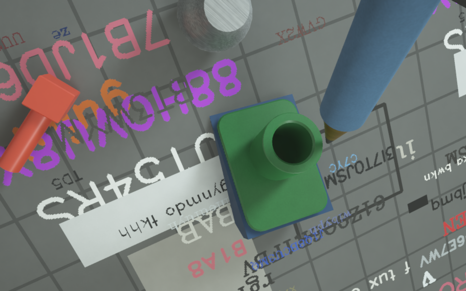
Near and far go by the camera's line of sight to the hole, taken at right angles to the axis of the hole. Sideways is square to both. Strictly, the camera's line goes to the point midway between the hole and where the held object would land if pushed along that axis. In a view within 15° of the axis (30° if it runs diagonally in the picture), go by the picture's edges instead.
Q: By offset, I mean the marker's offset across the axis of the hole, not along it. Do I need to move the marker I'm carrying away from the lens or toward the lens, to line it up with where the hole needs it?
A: I need to move it toward the lens.
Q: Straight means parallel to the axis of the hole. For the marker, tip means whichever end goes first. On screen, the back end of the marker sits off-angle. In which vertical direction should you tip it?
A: Down
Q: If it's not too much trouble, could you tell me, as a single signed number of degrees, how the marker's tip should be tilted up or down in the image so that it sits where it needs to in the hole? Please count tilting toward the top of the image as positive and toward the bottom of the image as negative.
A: +19°
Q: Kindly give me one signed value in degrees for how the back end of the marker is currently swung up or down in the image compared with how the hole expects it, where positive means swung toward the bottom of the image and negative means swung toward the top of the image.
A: -19°
